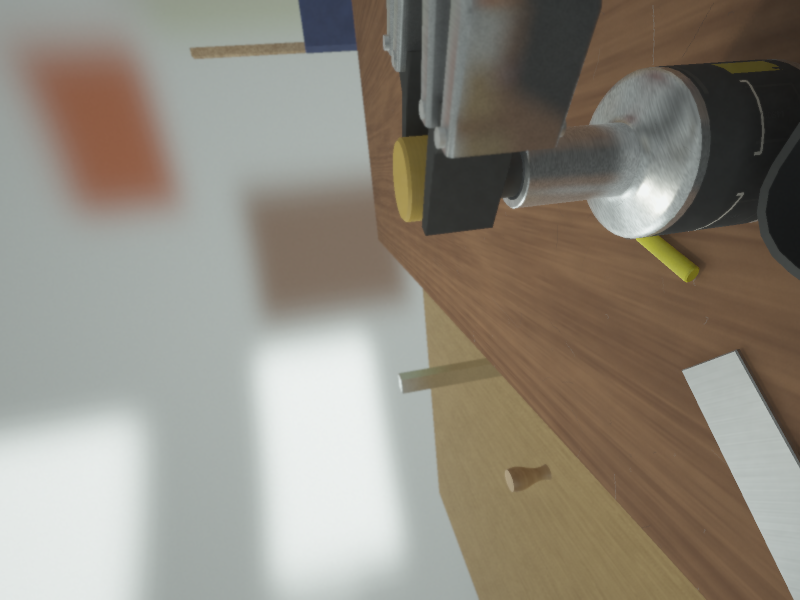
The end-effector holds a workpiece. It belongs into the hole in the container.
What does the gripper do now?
It's lined up and straight, so slide it straight in.

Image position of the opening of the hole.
(511, 171)

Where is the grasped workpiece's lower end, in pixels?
(510, 171)

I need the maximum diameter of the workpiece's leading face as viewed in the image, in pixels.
53

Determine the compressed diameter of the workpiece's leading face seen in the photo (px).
22

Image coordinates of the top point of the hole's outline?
(510, 141)

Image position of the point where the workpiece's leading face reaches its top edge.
(510, 144)

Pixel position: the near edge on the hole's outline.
(524, 169)

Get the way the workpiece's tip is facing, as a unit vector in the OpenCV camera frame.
[0.98, -0.13, 0.15]

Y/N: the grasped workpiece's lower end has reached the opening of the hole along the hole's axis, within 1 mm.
yes

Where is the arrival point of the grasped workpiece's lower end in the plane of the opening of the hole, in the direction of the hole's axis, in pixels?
(511, 170)

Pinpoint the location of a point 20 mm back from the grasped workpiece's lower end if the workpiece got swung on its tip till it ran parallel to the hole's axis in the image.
(456, 176)
